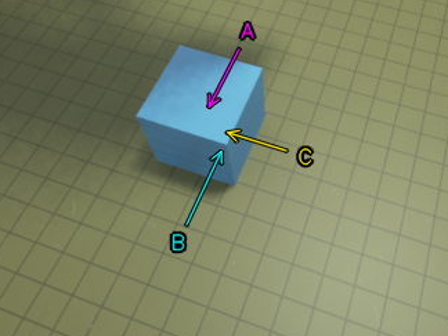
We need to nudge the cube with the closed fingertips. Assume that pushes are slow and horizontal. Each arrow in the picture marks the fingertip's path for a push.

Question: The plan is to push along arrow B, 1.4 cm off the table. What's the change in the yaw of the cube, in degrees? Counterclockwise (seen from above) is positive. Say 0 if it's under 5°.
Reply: 22
